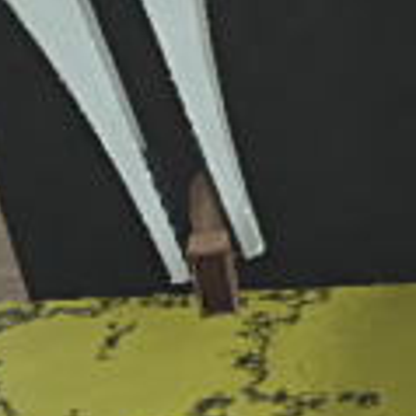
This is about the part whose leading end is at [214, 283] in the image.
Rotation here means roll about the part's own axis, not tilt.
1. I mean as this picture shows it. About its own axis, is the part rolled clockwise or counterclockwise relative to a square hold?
Clockwise
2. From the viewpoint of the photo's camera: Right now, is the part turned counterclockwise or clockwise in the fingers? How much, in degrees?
15° clockwise
